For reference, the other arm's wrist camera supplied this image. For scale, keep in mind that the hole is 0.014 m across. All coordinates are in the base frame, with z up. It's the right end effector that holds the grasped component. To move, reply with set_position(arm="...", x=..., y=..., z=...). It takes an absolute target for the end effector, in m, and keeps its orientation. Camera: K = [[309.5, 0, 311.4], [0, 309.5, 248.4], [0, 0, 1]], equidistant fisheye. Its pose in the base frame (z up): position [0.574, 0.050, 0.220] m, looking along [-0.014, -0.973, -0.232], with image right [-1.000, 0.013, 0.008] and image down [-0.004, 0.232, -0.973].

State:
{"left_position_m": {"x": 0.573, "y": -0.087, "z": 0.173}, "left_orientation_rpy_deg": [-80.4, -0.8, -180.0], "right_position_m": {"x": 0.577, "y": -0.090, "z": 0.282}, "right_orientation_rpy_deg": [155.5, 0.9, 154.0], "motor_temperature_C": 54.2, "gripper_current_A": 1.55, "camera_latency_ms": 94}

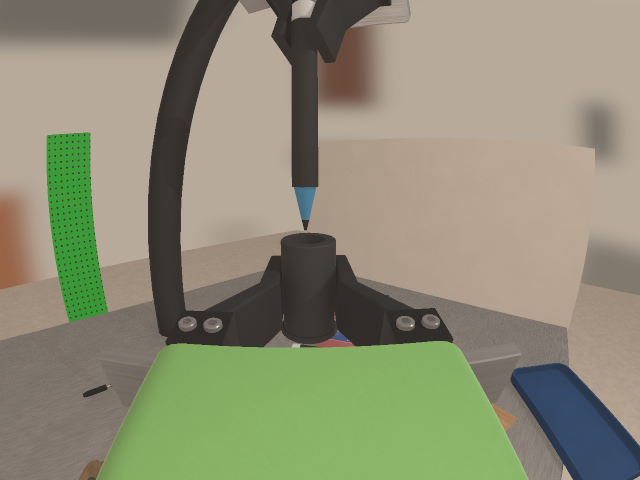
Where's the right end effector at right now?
{"x": 0.577, "y": -0.090, "z": 0.282}

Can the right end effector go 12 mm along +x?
set_position(arm="right", x=0.589, y=-0.090, z=0.282)

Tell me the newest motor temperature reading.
54.2 C
